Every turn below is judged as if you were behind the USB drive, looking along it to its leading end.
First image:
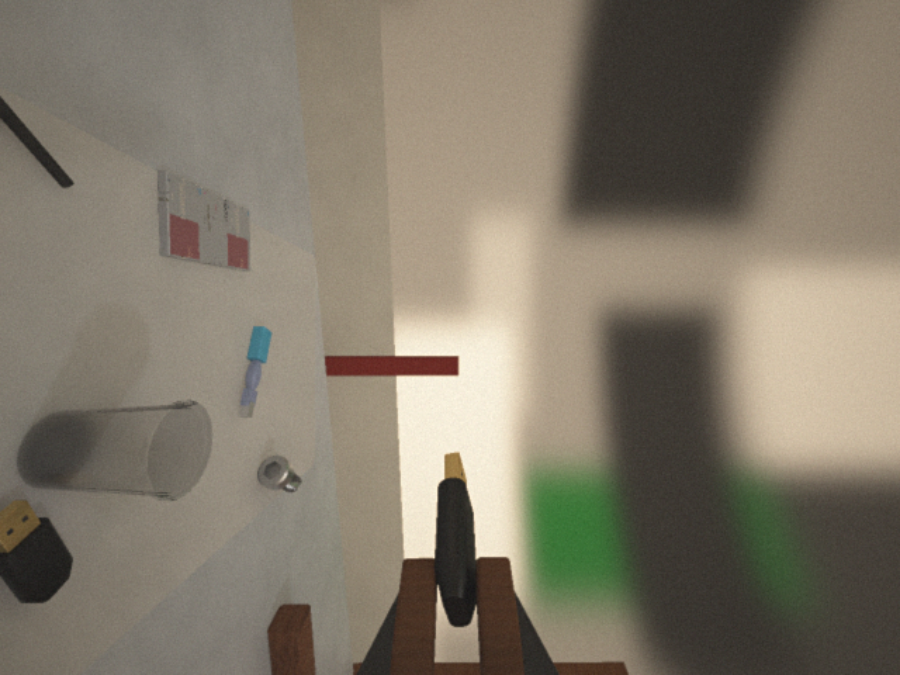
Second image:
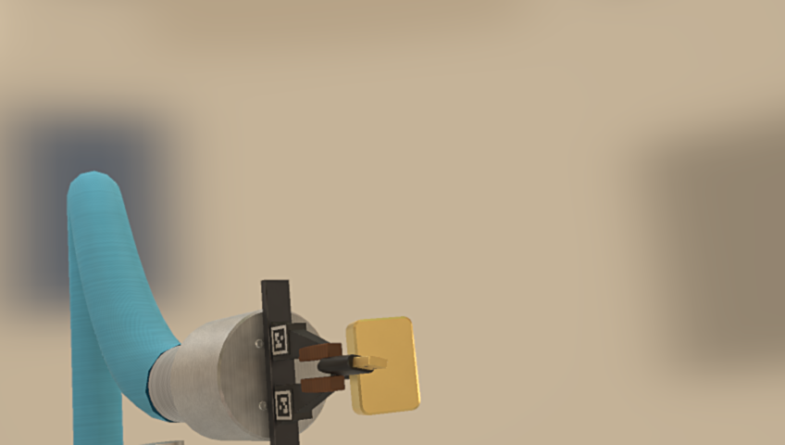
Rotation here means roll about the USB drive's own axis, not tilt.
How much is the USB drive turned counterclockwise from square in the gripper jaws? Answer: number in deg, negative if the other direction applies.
11
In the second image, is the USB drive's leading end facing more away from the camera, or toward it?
Toward
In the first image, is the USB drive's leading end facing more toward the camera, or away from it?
Away
